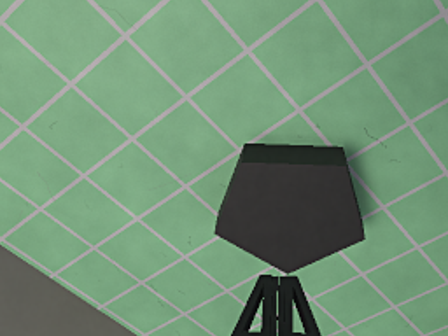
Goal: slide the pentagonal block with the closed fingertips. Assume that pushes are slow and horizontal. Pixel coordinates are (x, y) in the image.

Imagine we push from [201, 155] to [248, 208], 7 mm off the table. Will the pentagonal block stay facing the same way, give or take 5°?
No
